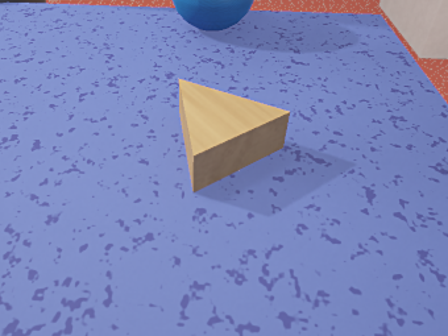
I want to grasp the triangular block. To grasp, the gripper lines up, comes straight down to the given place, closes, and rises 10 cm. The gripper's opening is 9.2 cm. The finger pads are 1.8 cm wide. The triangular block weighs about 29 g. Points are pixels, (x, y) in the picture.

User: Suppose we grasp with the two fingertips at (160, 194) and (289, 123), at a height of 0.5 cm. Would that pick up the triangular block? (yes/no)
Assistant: yes
